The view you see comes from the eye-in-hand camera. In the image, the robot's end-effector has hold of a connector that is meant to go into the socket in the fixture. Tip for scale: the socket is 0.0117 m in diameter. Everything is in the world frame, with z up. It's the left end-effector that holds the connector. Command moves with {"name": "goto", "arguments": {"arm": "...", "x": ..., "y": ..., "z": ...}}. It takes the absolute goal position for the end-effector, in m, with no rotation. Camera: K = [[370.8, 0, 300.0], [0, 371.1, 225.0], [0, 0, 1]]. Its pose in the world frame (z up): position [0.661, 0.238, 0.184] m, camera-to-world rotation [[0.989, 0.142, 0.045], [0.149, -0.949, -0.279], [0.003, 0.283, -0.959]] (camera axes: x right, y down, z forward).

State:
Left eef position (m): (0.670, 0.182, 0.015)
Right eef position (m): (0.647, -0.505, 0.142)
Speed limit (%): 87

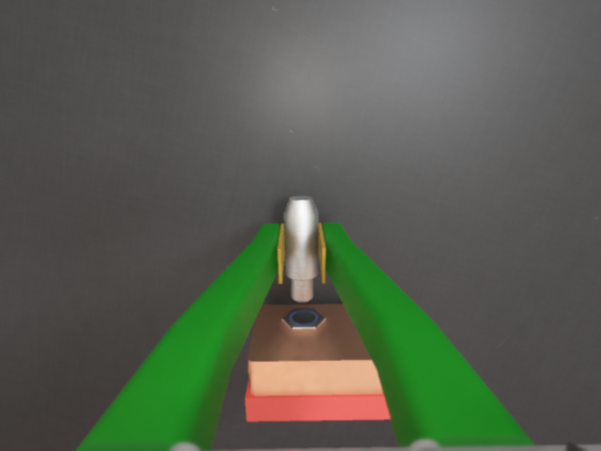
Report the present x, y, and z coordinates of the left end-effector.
(0.670, 0.182, 0.015)
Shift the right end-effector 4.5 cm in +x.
{"name": "goto", "arguments": {"arm": "right", "x": 0.692, "y": -0.505, "z": 0.142}}
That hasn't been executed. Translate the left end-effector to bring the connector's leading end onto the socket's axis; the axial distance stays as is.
{"name": "goto", "arguments": {"arm": "left", "x": 0.671, "y": 0.182, "z": 0.021}}
